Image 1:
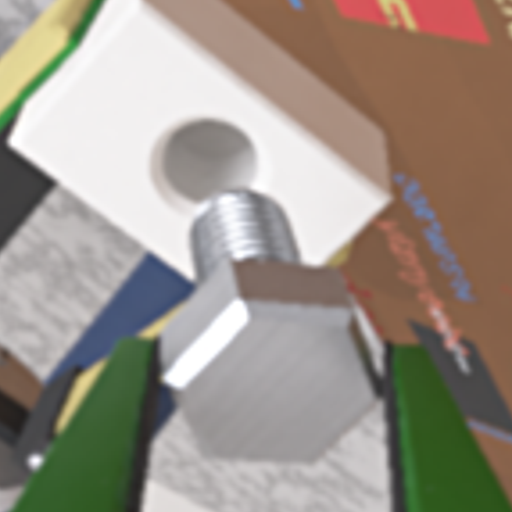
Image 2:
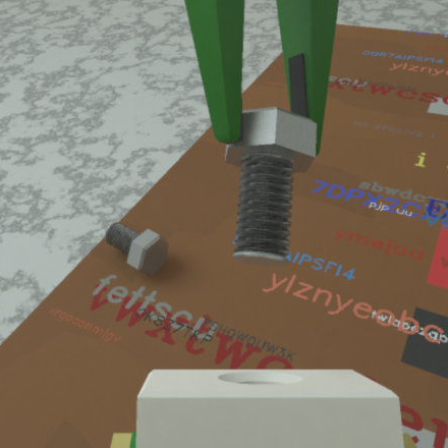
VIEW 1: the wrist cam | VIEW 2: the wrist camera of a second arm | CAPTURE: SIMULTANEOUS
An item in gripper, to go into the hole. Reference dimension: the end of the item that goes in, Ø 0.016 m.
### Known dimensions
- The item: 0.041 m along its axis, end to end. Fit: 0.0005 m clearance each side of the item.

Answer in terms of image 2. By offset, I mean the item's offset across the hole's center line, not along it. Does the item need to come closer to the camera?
Yes.
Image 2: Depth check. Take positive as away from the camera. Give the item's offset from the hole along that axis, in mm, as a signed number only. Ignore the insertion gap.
+7
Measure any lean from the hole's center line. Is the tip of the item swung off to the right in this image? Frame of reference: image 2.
No.
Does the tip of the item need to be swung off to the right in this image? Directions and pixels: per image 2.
Yes.
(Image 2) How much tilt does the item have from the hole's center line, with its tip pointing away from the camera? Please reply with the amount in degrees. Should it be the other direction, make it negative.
-7
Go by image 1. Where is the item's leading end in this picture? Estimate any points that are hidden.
[239, 232]
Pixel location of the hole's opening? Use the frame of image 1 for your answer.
[209, 168]
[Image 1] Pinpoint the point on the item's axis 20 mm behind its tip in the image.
[256, 304]
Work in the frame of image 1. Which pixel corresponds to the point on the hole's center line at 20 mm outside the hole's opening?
[202, 227]
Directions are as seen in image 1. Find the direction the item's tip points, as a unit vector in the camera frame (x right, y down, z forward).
[-0.13, -0.38, 0.92]
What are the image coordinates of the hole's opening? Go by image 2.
[259, 377]
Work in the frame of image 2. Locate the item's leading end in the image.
[261, 261]
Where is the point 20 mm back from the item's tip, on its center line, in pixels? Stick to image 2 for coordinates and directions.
[266, 190]
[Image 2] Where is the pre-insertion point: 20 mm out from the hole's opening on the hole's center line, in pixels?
[256, 292]
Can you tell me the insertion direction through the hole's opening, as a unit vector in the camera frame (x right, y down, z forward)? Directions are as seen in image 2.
[0.00, 0.95, -0.32]
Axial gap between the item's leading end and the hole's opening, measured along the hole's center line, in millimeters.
28 mm
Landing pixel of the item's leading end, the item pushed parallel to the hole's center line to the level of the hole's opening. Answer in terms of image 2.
[265, 373]
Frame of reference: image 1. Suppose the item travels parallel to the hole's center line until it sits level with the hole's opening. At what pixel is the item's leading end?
[245, 148]
